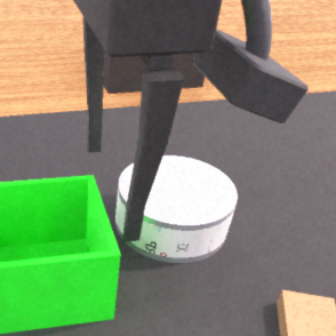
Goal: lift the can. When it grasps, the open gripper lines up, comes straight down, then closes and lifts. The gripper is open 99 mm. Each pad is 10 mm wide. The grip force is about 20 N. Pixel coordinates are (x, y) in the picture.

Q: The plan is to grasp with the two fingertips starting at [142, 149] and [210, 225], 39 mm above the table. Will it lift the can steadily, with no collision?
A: No
